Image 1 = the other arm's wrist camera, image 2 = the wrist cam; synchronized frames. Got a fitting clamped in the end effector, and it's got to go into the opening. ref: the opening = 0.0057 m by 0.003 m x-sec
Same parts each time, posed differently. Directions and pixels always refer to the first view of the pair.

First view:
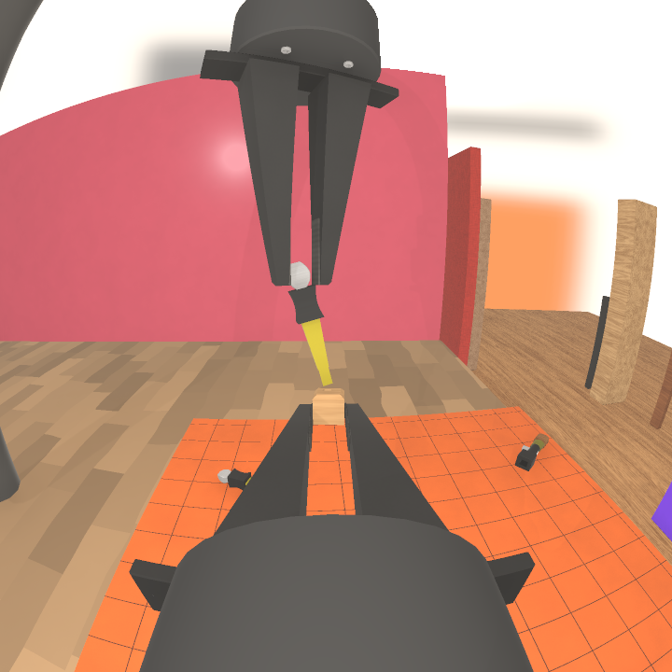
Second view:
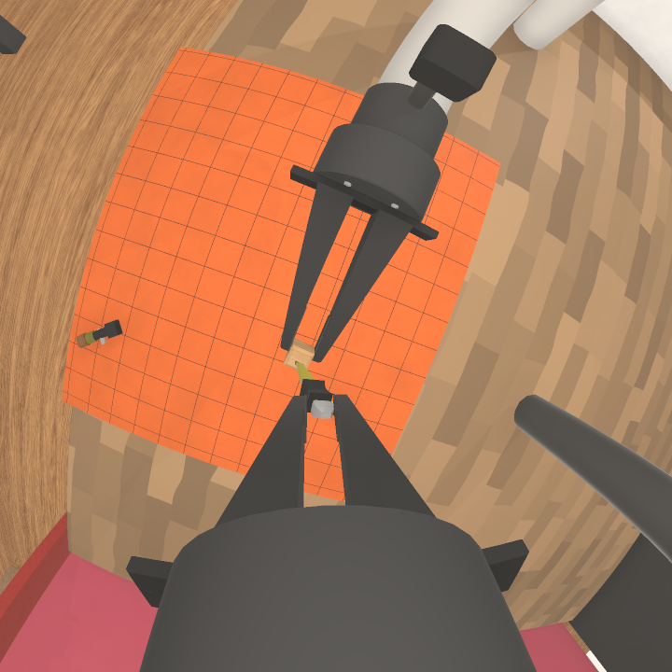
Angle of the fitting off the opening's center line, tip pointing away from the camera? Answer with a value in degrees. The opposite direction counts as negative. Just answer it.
4
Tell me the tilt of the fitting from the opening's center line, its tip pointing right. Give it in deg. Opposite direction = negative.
14
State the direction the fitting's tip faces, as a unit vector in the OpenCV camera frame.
[0.25, 0.95, 0.21]

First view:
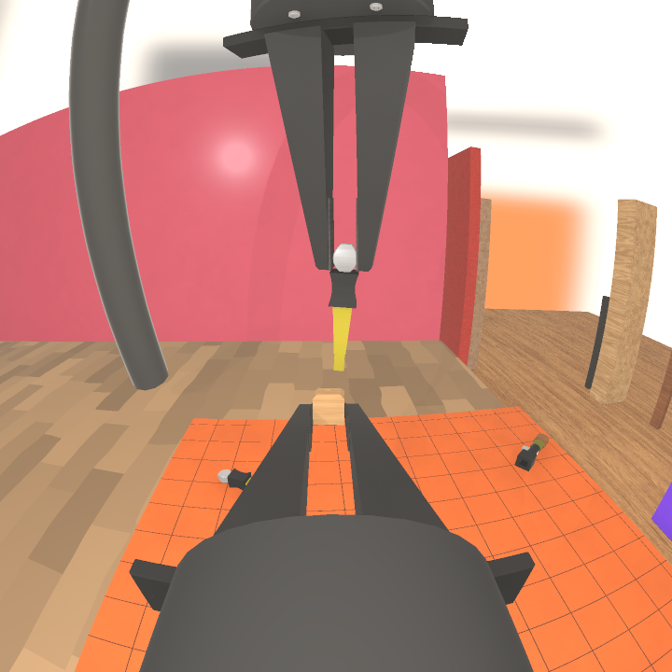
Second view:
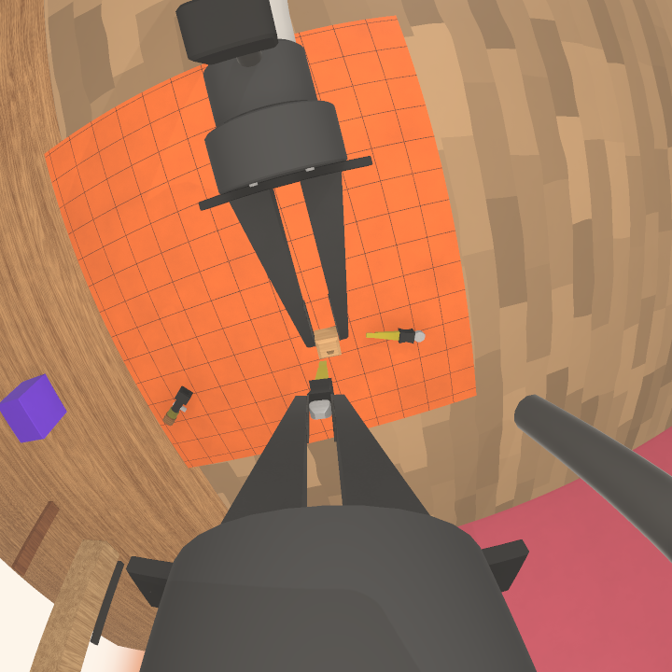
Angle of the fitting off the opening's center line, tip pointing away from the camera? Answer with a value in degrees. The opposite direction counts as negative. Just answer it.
13
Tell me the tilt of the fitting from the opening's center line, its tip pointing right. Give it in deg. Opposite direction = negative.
-3
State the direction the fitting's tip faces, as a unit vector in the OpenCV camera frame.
[-0.05, 0.93, 0.36]
